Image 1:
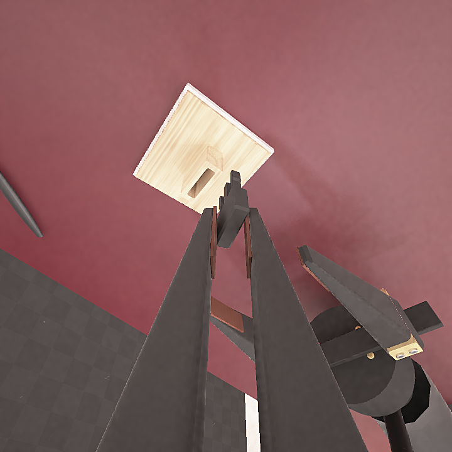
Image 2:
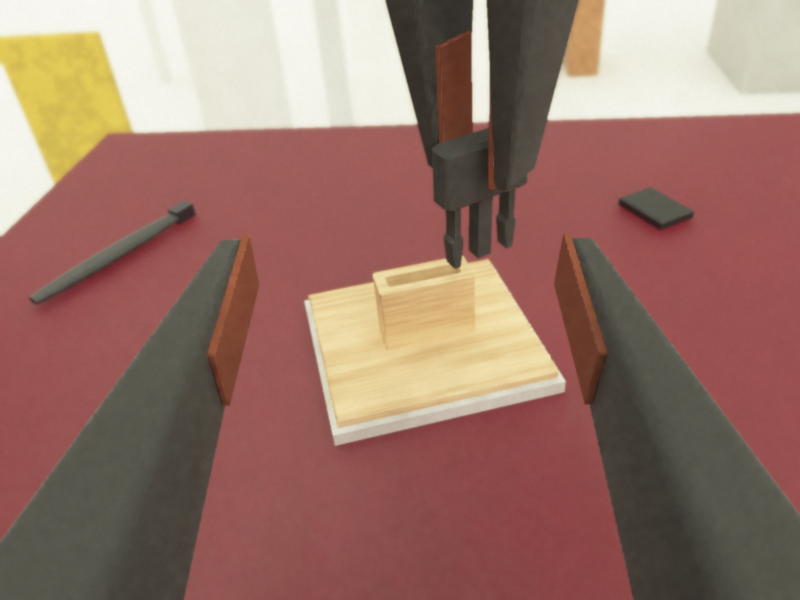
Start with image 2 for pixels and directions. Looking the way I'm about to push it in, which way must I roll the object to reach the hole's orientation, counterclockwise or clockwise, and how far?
Clockwise, 16.0°.

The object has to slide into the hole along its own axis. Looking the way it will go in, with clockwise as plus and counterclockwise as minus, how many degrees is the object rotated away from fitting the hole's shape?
-16.0°

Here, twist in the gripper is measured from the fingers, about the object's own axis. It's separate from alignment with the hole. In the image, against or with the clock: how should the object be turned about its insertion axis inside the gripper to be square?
against the clock

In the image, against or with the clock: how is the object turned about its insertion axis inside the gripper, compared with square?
with the clock

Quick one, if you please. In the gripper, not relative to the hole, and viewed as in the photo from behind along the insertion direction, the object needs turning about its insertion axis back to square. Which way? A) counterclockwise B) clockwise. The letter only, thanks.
A

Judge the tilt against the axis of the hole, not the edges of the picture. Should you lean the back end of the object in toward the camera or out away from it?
away

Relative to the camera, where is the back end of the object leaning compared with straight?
Toward the camera

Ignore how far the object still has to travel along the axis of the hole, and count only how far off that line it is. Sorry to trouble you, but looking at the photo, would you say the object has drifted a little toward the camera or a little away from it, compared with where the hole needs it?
toward

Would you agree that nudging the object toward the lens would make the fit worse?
Yes

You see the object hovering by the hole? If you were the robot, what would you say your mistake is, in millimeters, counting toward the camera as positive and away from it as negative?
+5.1 mm

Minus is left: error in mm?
14.8 mm

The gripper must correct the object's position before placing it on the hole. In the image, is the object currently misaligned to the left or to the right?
To the right

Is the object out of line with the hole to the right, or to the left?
right
